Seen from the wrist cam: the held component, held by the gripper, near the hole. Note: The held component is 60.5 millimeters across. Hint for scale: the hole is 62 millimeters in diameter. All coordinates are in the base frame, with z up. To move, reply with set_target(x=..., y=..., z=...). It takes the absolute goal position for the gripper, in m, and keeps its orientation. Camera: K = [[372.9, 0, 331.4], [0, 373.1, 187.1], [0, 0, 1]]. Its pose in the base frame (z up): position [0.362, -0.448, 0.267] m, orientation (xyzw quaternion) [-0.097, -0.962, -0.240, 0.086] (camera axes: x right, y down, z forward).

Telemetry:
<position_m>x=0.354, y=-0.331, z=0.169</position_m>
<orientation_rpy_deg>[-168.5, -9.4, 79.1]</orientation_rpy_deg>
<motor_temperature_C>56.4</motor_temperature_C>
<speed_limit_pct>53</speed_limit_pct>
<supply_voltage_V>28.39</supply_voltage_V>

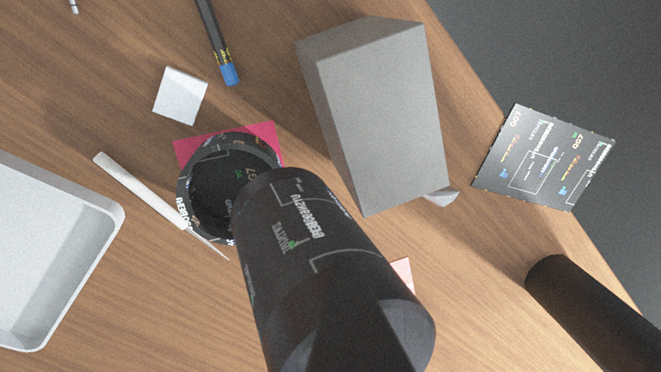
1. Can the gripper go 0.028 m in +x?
set_target(x=0.382, y=-0.331, z=0.169)
